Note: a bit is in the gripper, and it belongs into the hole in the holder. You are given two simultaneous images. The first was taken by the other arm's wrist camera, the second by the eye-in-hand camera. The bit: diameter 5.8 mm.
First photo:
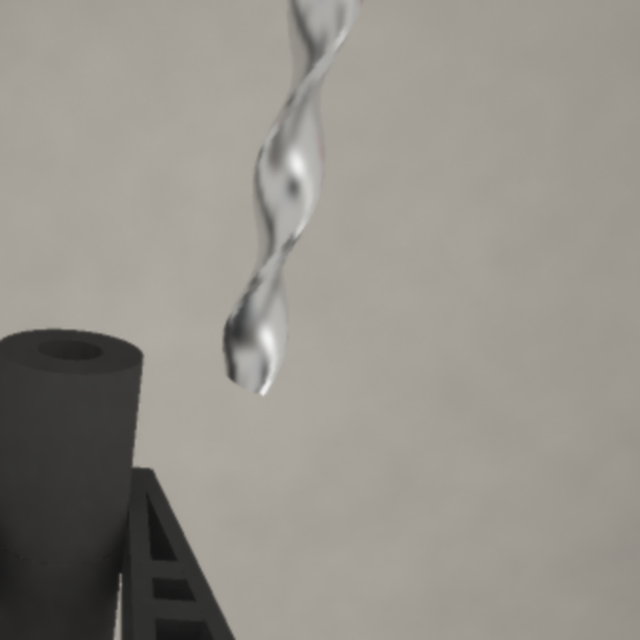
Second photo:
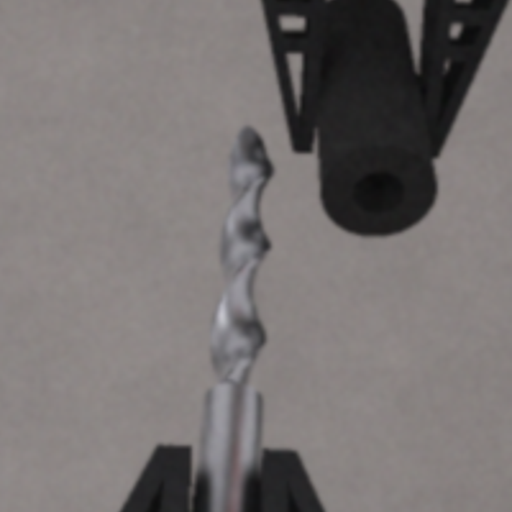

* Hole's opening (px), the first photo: (70, 349)
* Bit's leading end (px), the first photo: (245, 381)
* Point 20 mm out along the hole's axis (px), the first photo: (84, 146)
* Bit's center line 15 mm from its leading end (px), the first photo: (278, 222)
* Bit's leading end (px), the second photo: (253, 144)
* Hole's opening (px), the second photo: (378, 193)
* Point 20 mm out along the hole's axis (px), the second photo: (392, 301)
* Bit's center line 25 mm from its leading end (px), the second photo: (243, 274)
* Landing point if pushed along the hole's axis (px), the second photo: (253, 143)
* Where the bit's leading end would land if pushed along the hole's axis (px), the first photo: (245, 384)
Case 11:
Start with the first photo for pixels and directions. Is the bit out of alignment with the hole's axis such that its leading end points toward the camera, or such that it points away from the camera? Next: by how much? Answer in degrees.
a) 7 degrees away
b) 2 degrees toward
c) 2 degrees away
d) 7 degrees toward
c
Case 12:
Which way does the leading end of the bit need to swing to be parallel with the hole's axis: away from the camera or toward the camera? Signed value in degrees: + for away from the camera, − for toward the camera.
-2
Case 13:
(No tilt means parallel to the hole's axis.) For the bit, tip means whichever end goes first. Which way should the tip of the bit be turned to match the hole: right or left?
Right
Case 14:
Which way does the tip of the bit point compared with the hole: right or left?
Left
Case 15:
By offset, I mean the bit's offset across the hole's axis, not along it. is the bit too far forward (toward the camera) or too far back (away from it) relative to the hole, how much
too far forward, 5 mm
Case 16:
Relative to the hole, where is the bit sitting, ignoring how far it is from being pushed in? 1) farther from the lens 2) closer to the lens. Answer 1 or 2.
2
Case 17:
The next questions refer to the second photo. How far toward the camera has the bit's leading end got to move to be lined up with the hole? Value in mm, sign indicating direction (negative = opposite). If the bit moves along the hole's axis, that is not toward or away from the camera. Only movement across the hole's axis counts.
-9
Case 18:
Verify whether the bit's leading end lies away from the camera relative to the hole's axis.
No
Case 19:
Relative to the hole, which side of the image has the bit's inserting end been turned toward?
Right
